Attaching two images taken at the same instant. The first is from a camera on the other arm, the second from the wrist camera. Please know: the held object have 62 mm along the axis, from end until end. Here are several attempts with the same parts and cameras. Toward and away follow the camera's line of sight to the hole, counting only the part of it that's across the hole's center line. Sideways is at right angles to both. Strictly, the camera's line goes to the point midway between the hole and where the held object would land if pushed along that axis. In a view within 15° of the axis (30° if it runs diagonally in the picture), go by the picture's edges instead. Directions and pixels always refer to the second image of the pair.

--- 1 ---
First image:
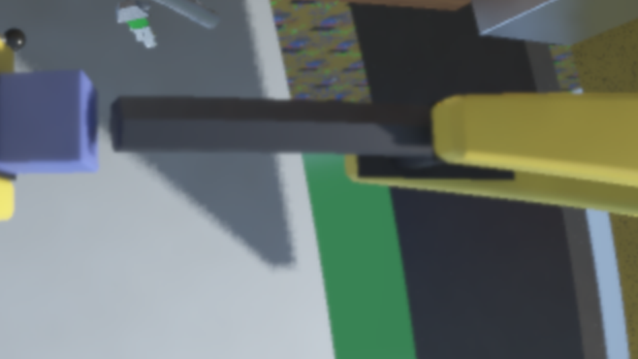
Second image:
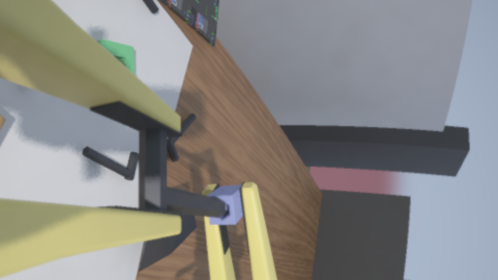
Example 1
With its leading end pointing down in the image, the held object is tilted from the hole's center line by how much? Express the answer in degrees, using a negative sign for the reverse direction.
17

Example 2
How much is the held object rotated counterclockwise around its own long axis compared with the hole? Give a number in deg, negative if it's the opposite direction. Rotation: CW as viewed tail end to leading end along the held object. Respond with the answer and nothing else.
0

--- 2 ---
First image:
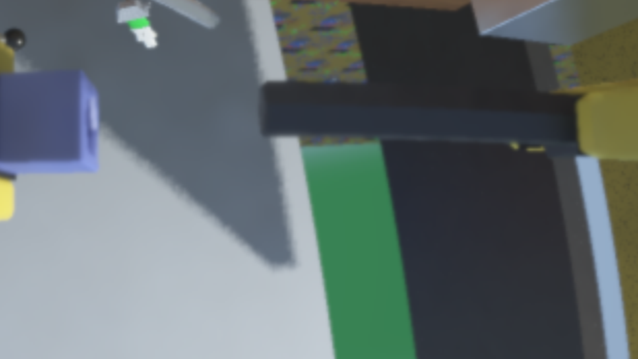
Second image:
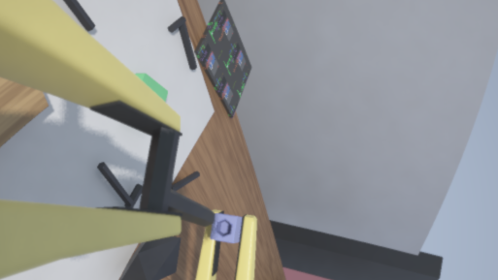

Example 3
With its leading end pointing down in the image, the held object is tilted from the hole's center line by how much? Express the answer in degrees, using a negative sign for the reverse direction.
5

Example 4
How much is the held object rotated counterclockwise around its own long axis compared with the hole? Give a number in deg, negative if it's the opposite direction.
2

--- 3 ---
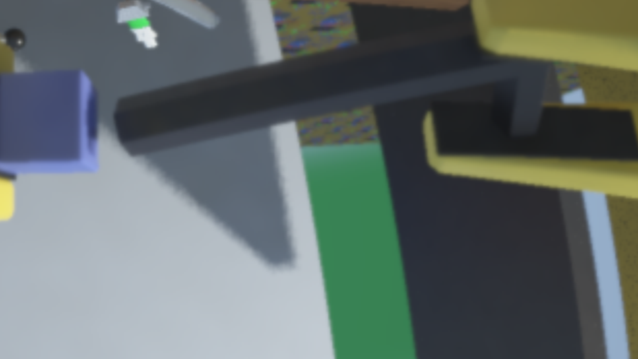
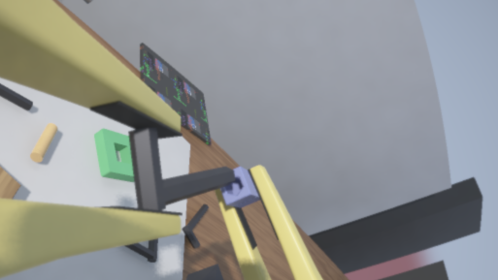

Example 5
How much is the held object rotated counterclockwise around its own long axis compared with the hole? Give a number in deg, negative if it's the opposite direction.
-21

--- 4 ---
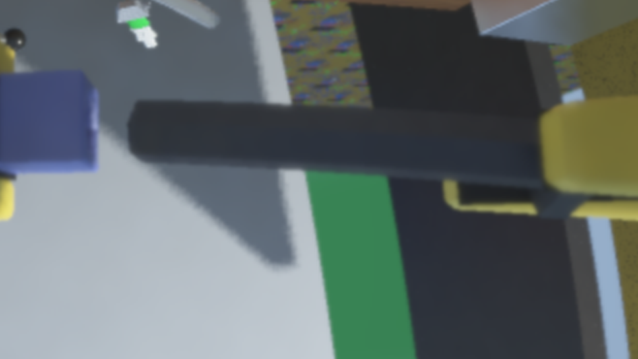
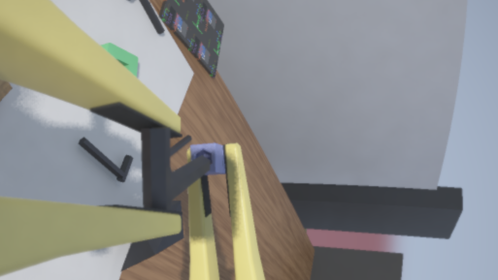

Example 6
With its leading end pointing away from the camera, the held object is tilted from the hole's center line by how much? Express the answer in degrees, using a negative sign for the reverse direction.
8

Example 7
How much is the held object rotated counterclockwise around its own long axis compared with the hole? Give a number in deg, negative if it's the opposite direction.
-7
